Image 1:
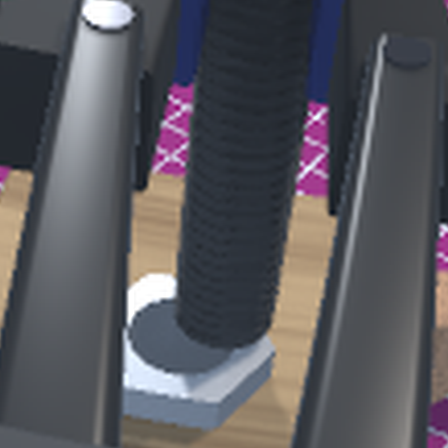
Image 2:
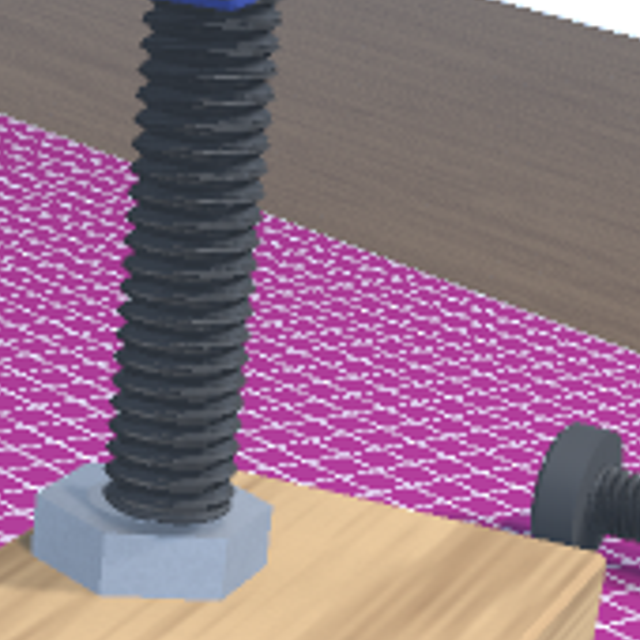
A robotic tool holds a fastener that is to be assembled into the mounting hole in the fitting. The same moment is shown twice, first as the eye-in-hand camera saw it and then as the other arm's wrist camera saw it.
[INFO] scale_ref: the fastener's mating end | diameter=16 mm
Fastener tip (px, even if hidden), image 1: (223, 315)
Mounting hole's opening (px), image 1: (181, 335)
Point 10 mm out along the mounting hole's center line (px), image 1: (185, 296)
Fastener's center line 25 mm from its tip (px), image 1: (236, 210)
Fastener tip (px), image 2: (167, 503)
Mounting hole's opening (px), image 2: (155, 499)
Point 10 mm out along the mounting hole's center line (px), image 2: (162, 421)
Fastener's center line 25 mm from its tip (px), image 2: (186, 300)
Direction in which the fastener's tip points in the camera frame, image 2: [-0.11, 0.91, 0.40]
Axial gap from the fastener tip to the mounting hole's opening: 2.1 mm
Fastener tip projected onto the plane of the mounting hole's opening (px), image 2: (166, 519)
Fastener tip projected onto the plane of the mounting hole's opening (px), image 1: (222, 323)

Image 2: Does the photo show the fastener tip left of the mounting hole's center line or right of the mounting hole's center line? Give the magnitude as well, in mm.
1.6 mm right

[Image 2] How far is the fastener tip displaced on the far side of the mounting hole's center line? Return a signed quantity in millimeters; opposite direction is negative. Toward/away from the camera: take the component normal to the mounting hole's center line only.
-6.8

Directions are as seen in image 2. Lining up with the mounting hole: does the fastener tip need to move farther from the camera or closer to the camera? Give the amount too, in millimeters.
6.8 mm farther
